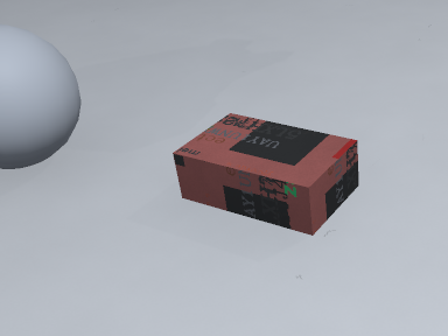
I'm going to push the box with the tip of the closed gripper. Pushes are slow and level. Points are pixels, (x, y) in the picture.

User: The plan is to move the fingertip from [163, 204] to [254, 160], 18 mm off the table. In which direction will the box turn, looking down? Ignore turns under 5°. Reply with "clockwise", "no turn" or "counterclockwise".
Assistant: no turn

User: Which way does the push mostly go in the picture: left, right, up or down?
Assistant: right
